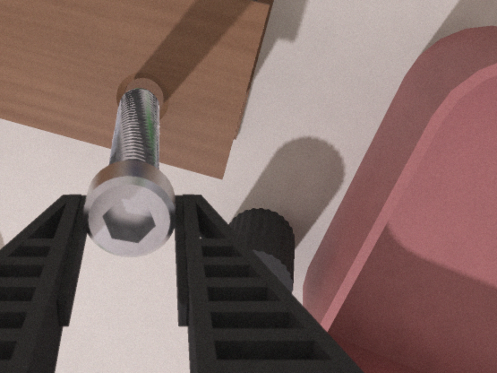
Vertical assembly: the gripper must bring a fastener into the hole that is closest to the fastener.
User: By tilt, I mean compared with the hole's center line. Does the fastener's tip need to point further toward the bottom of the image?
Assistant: Yes
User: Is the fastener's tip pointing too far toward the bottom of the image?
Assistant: No
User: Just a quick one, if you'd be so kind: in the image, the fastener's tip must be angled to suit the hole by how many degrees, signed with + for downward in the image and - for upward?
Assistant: +5°
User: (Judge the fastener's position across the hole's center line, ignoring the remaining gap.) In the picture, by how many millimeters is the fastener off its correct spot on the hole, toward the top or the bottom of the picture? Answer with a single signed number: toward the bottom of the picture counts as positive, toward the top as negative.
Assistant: +0.9 mm
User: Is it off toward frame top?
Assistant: No
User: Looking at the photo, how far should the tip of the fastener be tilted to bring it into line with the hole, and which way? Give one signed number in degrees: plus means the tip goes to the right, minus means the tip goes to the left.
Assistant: 12°
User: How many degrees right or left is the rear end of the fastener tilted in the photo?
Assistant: 12° right.
